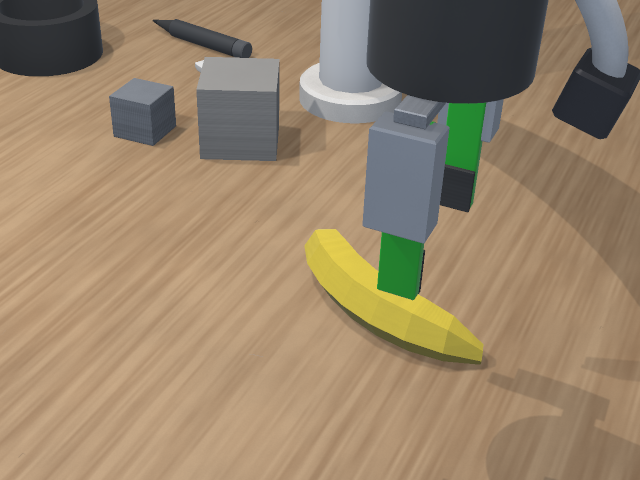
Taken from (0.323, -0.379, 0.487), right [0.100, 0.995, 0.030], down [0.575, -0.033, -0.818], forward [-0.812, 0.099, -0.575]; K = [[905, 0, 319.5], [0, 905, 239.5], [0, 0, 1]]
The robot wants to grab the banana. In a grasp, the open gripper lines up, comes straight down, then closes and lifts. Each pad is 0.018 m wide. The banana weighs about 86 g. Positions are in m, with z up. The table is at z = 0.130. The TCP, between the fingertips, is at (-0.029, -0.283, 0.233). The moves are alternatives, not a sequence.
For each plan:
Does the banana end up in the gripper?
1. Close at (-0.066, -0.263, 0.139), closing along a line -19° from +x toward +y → Yes
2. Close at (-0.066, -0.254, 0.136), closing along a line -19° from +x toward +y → Yes
